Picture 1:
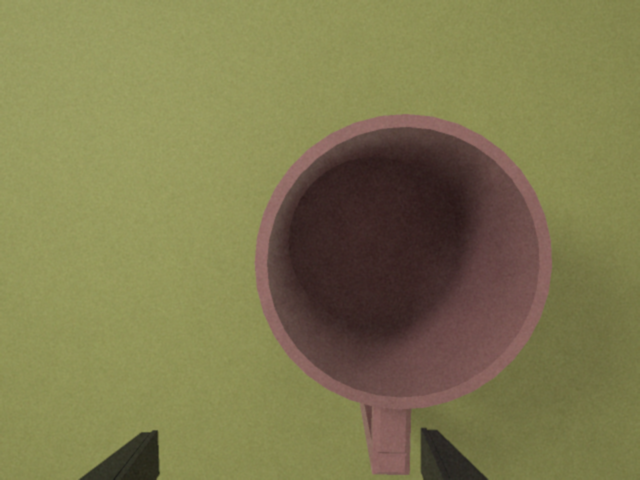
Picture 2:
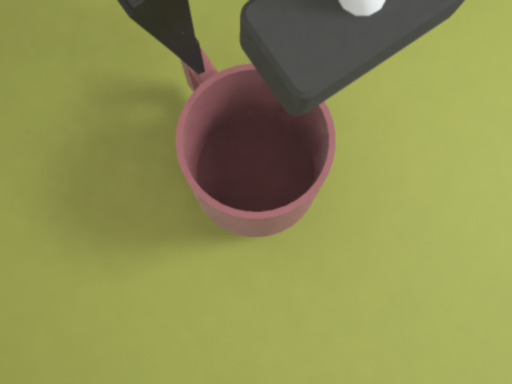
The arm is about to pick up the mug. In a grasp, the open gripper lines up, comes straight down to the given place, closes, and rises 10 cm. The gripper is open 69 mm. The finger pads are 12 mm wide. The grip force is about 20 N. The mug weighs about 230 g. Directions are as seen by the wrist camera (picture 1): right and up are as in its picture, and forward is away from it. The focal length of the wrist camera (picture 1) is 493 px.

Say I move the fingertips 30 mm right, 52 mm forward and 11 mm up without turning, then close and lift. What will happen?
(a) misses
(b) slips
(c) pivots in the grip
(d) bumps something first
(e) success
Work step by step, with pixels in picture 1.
Open fingertips: (287, 362) and (474, 360)
Their height above the table: 49 mm
Way in: clear.
The fingers overlap it by 40 mm from their tips.
Width at the pads: 37 mm
Once gripped, the pads press on it head-on.
Weight: about 230 g
Center of mass: (381, 264), 33 mm horizontally from the middle of where it's gripped
The pads can hold that.
Answer: e

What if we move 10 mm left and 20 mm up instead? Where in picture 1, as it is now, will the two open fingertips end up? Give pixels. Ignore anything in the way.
(121, 376) and (381, 373)

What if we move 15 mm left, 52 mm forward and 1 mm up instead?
(163, 388) and (349, 386)

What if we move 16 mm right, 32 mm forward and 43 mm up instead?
(238, 278) and (448, 276)

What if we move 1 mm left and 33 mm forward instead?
(188, 409) and (396, 407)

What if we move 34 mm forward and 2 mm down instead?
(192, 414) and (399, 413)

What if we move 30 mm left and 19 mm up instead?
(46, 381) and (307, 378)

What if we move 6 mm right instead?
(180, 451) and (441, 449)
